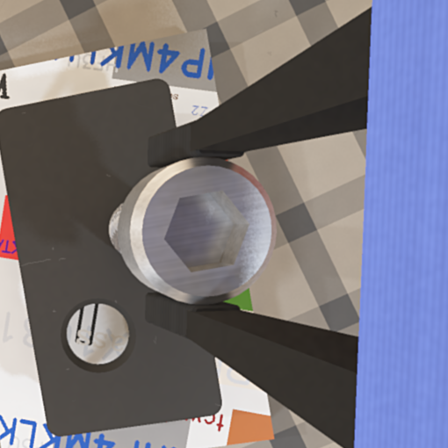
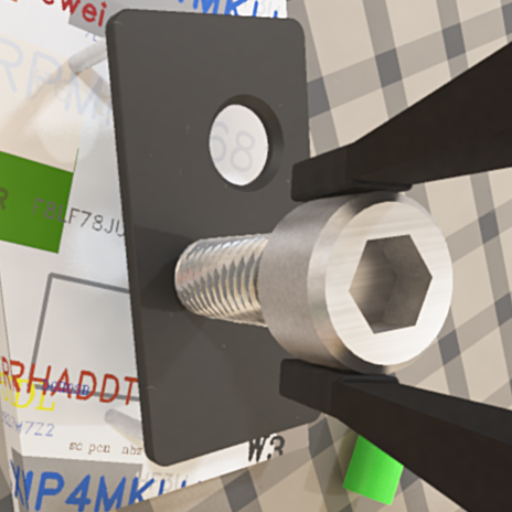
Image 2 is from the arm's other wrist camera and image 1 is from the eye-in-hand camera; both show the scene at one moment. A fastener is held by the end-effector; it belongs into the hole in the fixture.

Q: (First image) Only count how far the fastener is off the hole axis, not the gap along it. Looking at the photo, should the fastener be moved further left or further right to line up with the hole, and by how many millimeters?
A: Further left, 12.6 mm
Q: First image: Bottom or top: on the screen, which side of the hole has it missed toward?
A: top
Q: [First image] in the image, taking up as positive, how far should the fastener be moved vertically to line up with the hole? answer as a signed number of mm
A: -35.3 mm
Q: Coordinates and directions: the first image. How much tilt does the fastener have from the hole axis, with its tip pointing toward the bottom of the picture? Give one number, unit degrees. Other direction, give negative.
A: -2
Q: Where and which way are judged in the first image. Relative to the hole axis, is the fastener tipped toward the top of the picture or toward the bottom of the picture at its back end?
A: Down
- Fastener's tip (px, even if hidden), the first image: (138, 229)
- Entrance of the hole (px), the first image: (98, 335)
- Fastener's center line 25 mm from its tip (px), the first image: (158, 229)
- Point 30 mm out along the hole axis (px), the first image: (101, 353)
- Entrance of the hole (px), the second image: (247, 143)
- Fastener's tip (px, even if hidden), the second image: (208, 278)
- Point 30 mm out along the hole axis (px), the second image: (331, 127)
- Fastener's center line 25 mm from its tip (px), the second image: (263, 279)
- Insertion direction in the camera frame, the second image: [-0.49, -0.10, 0.87]
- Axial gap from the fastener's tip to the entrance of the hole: 4.3 mm
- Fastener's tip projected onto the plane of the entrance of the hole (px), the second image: (198, 277)
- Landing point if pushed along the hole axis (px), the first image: (137, 229)
